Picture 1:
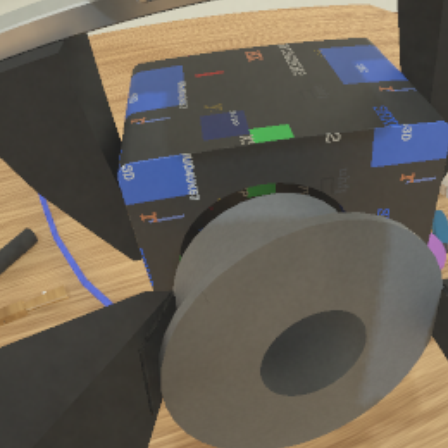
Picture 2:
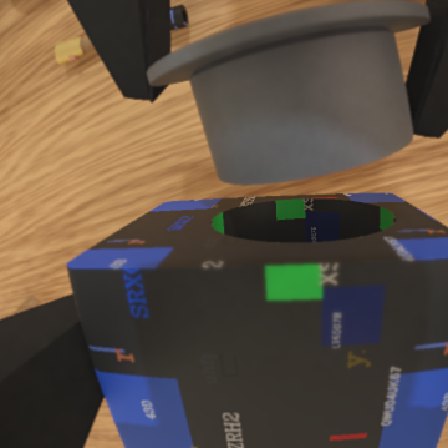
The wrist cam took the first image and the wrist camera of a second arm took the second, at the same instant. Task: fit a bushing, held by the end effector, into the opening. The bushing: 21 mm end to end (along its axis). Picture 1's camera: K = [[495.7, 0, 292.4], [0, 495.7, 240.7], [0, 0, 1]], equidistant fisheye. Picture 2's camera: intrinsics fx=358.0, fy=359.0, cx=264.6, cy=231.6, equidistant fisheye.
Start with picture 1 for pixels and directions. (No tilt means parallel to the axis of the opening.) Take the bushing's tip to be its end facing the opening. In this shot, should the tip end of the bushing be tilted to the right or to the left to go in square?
It should be tilted to the right.
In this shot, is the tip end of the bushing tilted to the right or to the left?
It's tilted to the left.
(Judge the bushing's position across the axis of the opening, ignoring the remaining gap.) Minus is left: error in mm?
-1 mm
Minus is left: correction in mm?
1 mm
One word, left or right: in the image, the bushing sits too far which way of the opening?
left
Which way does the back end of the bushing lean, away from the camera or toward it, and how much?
Toward the camera, 7 degrees.
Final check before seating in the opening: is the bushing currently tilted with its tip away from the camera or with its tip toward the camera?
It is tilted with its tip 7° away from the camera.
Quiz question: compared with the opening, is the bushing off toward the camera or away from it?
Toward it
